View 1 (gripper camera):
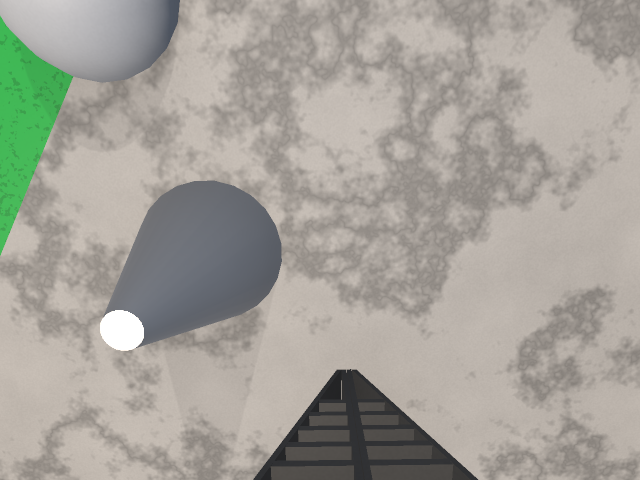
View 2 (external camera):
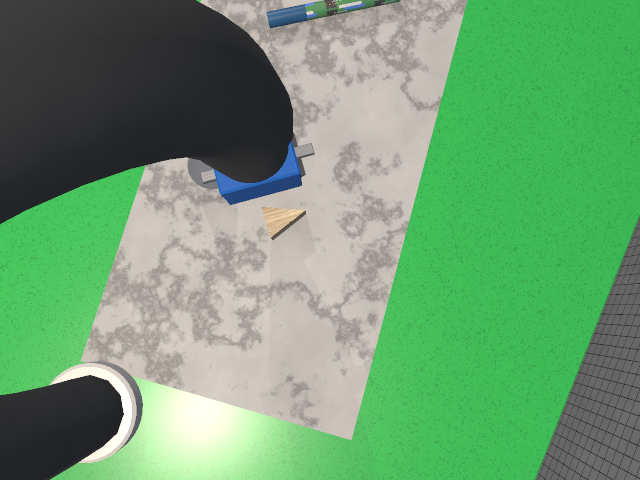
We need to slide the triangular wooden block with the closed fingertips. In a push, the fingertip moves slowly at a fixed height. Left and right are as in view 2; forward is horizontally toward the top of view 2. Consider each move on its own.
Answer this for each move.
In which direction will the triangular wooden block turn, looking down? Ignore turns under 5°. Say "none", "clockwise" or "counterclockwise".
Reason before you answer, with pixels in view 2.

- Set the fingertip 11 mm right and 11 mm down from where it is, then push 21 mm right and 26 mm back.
Center of mass: [280, 220]
Path: [279, 190] to [300, 215]
Looking along the push, its line passes 19 mm left of the center of mass.
Pushing on the left turns it clockwise.
Answer: clockwise

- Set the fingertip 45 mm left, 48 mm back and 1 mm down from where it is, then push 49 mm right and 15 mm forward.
Center of mass: [280, 220]
Path: [221, 236] to [272, 221]
The line of the push goes through the center of mass.
That leaves almost no lever to turn it.
Answer: none

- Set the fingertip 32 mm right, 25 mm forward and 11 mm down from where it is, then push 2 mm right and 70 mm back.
Center of mass: [280, 220]
Path: [301, 166] to [302, 234]
Looking along the push, its line passes 22 mm left of the center of mass.
Pushing on the left turns it clockwise.
Answer: clockwise

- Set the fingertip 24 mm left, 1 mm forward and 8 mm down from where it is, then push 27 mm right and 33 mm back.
Center of mass: [280, 220]
Path: [244, 188] to [271, 221]
Looking along the push, its line passes 8 mm right of the center of mass.
Pushing on the right turns it counterclockwise.
Answer: counterclockwise

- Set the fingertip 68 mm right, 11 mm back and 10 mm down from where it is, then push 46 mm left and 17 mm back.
Center of mass: [280, 220]
Path: [336, 200] to [290, 217]
The line of the push goes through the center of mass.
That leaves almost no lever to turn it.
Answer: none
